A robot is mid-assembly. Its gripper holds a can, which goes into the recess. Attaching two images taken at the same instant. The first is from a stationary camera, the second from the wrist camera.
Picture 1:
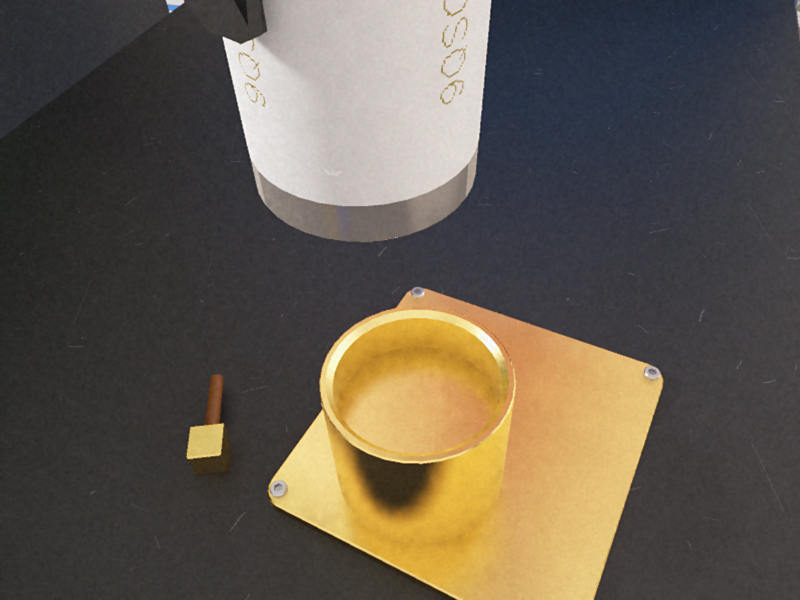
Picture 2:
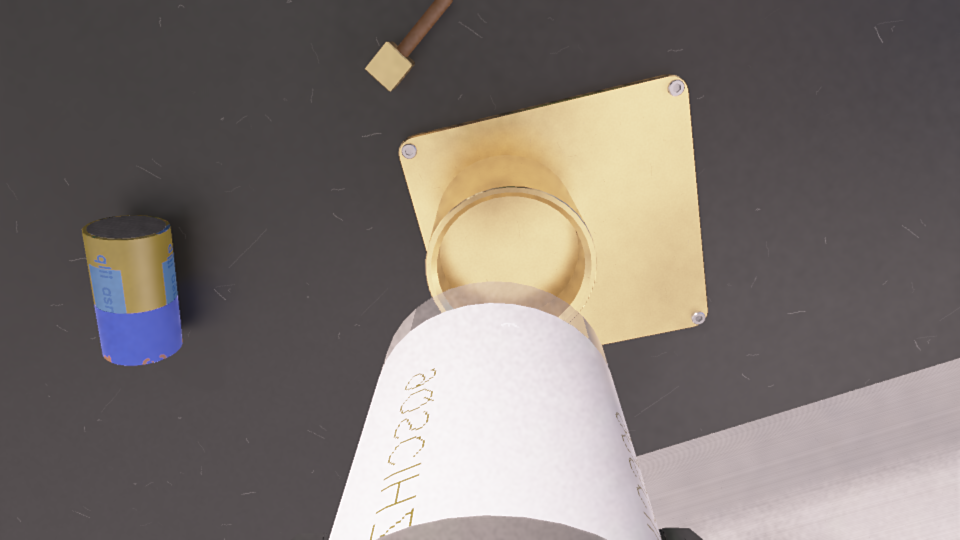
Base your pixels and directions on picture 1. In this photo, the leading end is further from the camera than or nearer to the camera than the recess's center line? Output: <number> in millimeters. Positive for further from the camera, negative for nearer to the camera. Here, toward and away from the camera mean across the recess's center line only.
-0.5
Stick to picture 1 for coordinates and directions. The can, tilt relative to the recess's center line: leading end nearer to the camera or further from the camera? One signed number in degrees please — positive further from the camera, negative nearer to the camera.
+3
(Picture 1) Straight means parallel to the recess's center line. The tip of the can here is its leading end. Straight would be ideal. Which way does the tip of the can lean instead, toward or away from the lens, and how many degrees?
Away from the lens, 3°
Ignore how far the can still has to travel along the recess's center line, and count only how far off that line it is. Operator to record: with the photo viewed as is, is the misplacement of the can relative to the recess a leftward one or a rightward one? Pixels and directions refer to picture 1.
Leftward
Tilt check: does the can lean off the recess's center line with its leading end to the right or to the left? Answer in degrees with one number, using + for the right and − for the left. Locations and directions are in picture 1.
-1
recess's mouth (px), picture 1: (416, 376)
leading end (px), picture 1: (366, 173)
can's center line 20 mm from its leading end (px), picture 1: (361, 96)
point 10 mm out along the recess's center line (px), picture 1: (415, 356)
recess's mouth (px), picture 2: (511, 270)
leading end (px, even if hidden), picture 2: (495, 374)
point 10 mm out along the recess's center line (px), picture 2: (512, 281)
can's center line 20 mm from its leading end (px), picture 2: (495, 434)
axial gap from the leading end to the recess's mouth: 78.8 mm
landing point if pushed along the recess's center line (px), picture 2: (491, 252)
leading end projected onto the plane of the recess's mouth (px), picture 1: (385, 379)
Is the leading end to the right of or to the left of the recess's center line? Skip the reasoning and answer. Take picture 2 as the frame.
left
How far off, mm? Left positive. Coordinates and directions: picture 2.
6.7 mm
